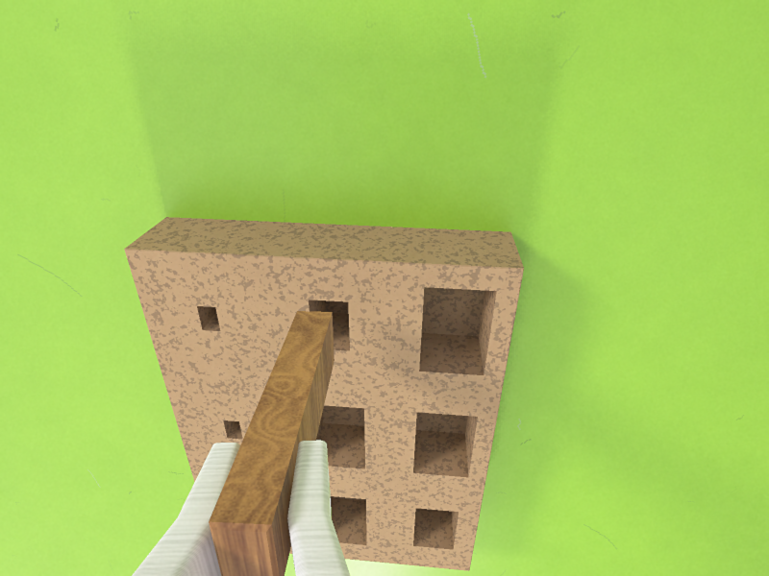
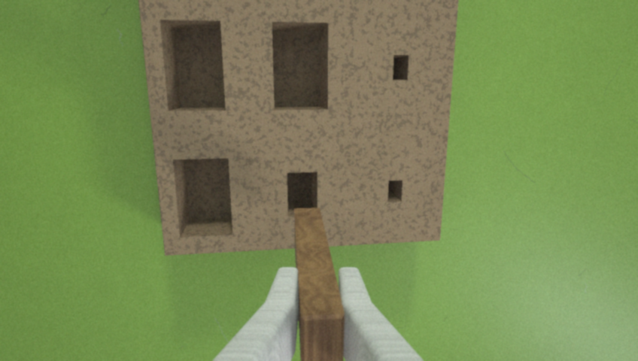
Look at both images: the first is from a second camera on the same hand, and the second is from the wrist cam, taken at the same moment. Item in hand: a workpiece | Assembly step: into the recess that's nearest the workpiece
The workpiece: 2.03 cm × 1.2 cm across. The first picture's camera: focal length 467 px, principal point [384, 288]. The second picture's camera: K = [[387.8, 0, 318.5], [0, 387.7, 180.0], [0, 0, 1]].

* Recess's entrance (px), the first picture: [329, 326]
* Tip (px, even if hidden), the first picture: [316, 335]
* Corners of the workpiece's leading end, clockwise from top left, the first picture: [300, 312], [329, 313], [332, 357], [304, 356]
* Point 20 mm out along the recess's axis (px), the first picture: [319, 357]
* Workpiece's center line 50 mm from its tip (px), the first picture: [283, 440]
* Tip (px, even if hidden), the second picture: [306, 227]
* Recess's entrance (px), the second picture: [302, 194]
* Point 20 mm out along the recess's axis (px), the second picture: [306, 206]
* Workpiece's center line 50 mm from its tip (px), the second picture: [314, 284]
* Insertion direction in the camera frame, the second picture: [-0.13, -0.23, 0.96]
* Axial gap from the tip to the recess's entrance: 21 mm
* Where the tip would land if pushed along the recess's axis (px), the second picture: [302, 213]
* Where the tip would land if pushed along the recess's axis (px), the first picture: [328, 304]
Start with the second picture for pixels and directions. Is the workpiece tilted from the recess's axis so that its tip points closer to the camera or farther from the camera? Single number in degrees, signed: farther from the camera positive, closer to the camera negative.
-3
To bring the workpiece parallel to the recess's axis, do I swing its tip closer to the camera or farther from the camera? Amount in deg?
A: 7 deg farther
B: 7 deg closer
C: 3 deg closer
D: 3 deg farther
D
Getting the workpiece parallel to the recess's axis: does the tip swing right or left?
Left
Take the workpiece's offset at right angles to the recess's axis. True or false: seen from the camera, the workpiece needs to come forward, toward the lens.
True
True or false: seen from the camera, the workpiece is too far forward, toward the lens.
False
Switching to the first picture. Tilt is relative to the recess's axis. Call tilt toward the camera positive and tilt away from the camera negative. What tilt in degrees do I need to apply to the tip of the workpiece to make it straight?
+4°
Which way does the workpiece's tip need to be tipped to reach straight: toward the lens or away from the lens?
Toward the lens, by 4°.
